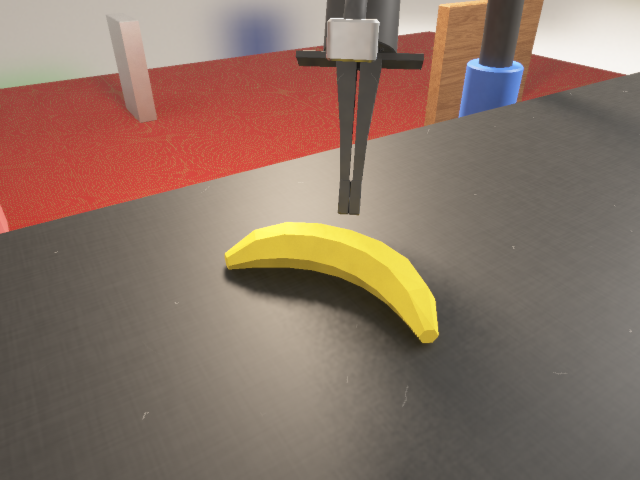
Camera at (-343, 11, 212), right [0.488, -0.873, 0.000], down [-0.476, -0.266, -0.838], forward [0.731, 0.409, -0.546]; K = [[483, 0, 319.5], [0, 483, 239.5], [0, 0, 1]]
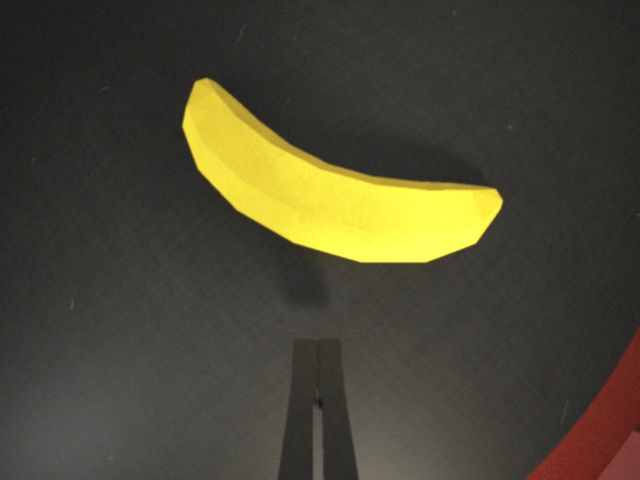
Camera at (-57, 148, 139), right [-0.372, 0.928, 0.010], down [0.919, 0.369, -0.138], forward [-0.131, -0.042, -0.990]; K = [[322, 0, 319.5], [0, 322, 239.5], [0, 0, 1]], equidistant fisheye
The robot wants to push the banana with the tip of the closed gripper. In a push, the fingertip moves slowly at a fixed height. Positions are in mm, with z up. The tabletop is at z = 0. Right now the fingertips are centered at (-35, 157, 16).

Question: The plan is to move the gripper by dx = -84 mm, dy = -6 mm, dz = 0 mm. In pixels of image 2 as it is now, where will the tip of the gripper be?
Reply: (378, 146)

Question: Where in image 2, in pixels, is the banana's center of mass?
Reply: (320, 182)

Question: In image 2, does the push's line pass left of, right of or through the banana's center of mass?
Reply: Right of it

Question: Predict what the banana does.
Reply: It slides, and turns counterclockwise by about 35° (seen from above).
